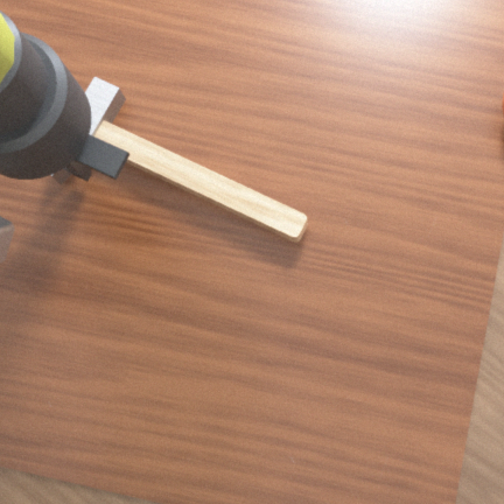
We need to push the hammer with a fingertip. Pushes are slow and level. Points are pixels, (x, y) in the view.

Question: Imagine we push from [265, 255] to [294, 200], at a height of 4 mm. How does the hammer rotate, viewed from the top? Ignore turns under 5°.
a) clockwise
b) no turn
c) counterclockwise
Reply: c
